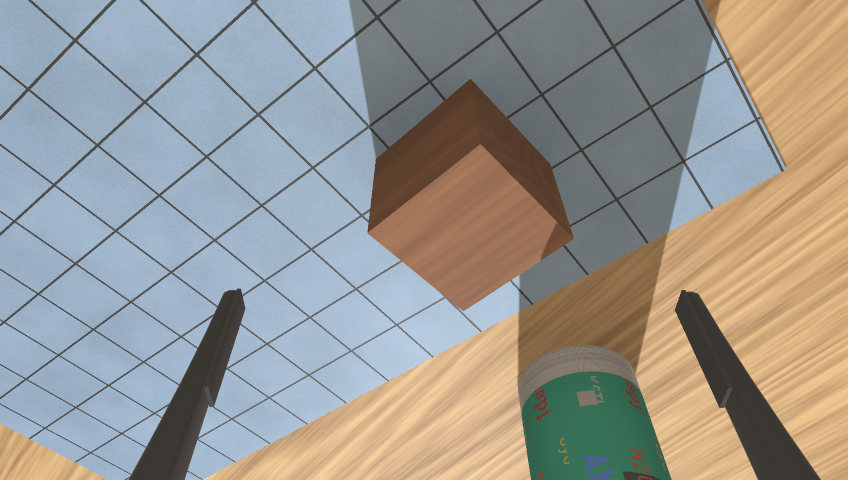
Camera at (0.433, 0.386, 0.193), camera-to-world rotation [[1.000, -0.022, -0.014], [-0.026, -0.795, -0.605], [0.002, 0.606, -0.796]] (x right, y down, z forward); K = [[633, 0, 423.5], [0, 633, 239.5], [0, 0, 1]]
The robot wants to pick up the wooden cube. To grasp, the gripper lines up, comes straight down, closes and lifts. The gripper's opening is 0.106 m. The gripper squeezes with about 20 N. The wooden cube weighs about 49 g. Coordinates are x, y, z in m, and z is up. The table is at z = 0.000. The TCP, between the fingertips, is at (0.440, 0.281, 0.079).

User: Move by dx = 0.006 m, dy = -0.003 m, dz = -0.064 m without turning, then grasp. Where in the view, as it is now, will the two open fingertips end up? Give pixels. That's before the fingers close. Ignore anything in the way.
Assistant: (308, 172) and (632, 174)

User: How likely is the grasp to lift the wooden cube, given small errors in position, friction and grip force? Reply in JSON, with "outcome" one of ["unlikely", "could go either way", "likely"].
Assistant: {"outcome": "could go either way"}

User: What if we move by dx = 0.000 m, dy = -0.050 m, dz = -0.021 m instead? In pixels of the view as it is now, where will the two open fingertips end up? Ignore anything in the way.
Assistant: (289, 369) and (622, 370)

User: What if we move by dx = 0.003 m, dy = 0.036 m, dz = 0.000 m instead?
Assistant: (224, 171) and (729, 174)

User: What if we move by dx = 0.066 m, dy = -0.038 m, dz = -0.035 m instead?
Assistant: (495, 306) and (822, 307)

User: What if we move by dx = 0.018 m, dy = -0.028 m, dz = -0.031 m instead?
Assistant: (341, 294) and (683, 295)

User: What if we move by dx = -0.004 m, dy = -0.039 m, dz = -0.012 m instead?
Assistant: (264, 368) and (621, 369)

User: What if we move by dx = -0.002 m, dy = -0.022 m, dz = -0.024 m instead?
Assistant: (268, 298) and (627, 299)

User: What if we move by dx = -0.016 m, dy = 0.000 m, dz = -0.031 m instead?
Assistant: (212, 226) and (587, 227)
